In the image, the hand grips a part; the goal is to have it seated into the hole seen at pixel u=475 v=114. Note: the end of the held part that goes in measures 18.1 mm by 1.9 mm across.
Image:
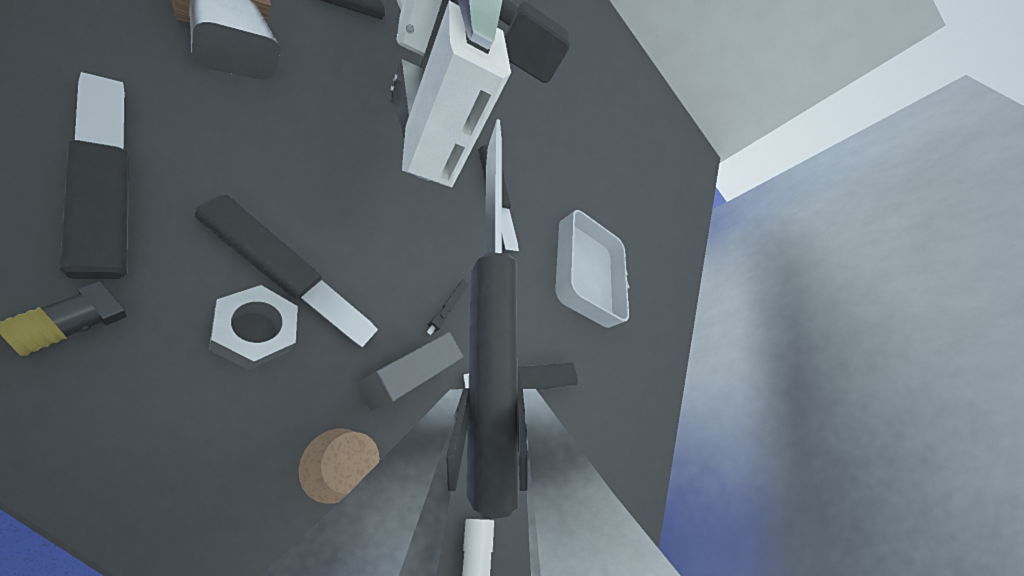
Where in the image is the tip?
(493, 134)

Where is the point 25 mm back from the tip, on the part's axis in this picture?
(493, 196)

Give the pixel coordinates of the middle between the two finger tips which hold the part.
(493, 400)

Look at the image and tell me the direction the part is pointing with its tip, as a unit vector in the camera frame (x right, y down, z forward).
[0.00, -0.97, 0.24]

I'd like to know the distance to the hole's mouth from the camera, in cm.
18.2 cm

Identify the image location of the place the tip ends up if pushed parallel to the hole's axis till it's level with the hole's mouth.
(488, 93)

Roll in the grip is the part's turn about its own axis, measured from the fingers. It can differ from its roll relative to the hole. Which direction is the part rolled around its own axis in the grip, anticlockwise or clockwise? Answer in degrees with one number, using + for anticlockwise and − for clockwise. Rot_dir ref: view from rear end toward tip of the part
-14

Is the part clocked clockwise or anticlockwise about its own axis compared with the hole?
Anticlockwise

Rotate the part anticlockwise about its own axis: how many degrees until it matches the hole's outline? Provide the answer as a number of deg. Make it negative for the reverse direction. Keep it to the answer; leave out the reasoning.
-16

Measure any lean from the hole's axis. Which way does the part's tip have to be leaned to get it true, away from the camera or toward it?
Away

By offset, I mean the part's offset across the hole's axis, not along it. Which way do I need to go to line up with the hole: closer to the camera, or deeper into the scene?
Deeper into the scene.

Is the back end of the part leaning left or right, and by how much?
Left, 6°

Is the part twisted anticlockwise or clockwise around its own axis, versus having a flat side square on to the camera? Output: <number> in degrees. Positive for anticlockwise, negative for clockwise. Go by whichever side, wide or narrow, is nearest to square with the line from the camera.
-11

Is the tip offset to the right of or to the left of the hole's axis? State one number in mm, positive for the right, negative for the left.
6.3

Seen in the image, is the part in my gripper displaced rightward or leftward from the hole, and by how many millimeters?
Rightward, 6.3 mm

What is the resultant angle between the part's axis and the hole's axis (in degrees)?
21
